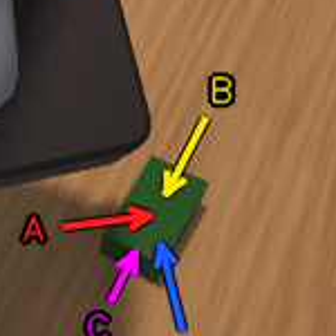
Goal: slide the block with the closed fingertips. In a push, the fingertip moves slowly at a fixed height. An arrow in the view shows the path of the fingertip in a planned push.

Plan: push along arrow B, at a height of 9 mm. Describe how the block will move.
It slides along with almost no turn.
